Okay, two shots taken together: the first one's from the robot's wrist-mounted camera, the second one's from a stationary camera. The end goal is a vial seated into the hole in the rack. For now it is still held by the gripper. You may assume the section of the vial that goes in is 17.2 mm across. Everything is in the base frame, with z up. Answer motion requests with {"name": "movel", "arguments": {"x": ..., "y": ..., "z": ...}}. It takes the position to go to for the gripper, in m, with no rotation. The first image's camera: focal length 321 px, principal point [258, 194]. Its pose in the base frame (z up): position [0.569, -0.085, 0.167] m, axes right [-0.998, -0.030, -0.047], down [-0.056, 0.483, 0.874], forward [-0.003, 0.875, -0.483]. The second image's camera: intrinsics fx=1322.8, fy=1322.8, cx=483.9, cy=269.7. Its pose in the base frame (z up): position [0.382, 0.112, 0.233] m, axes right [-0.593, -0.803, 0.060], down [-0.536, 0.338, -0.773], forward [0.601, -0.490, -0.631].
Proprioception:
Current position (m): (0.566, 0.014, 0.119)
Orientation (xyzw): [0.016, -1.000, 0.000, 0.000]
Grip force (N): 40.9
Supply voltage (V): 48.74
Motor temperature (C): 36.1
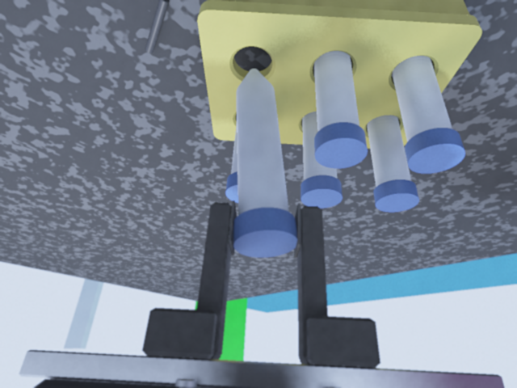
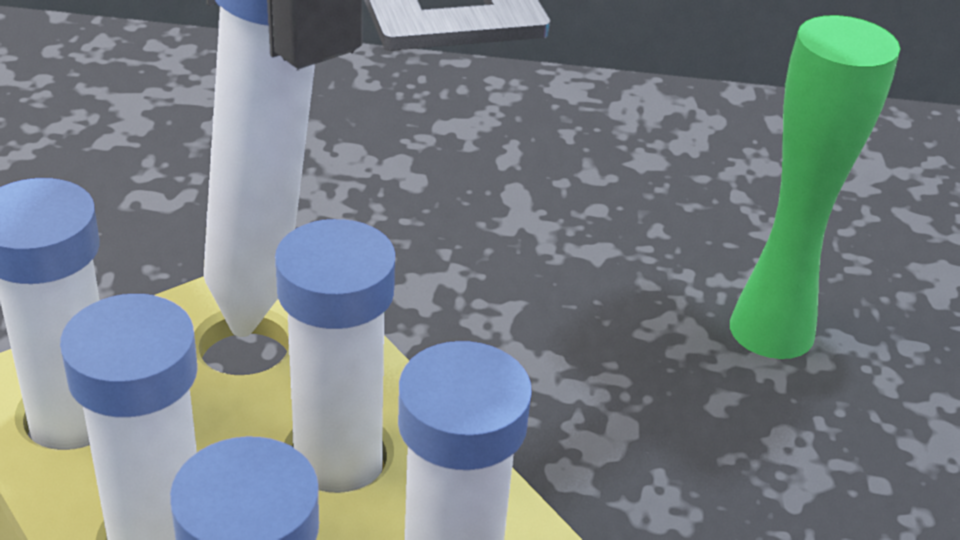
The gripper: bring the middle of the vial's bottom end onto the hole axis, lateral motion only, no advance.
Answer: {"name": "movel", "arguments": {"x": 0.567, "y": 0.013, "z": 0.119}}
